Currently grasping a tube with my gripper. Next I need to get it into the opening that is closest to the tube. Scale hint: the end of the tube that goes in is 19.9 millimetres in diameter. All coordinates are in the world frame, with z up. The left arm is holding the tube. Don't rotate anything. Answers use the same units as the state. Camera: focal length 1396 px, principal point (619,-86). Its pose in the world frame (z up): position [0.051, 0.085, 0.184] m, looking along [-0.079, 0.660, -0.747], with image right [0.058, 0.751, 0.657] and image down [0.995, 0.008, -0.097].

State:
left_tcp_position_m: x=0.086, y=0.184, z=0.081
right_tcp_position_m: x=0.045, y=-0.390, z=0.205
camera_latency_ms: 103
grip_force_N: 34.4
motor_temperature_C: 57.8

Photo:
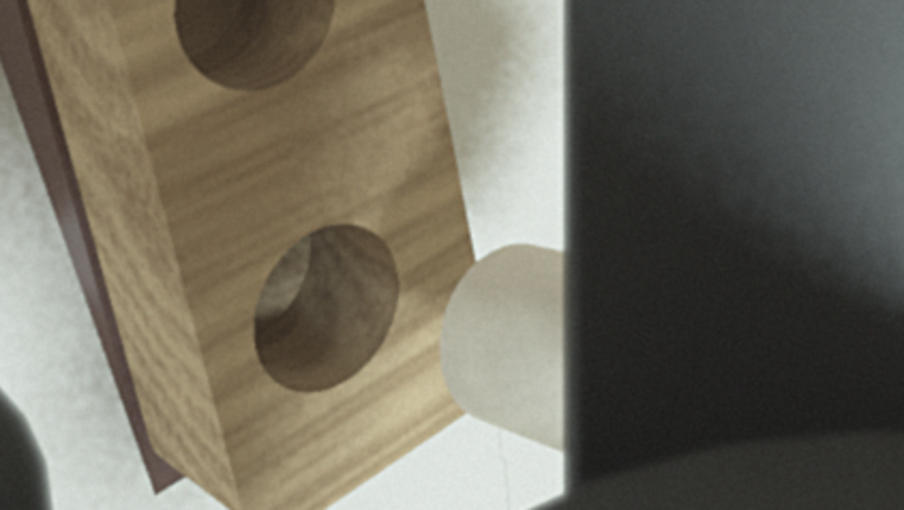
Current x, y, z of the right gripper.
x=0.045, y=-0.390, z=0.205

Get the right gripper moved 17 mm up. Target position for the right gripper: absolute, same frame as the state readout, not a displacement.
x=0.045, y=-0.390, z=0.222

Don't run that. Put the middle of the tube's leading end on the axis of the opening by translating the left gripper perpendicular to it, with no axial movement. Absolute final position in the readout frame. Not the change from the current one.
x=0.089, y=0.176, z=0.081
